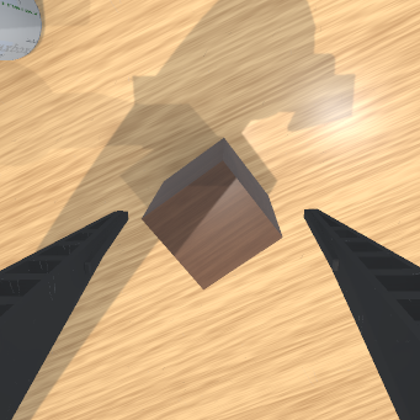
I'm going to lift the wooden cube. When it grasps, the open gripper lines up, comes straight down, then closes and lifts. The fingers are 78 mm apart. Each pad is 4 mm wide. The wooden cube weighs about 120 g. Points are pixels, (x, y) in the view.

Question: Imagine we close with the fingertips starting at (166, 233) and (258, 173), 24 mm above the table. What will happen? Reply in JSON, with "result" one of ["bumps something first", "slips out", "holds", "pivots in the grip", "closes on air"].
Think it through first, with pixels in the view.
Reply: Way in: clear.
The fingers overlap it by 34 mm from their tips.
Width at the pads: 57 mm
Once gripped, the pads press on it head-on.
Weight: about 120 g
Center of mass: (214, 205), 2 mm horizontally from the middle of where it's gripped
The pads can hold that.
Answer: {"result": "holds"}
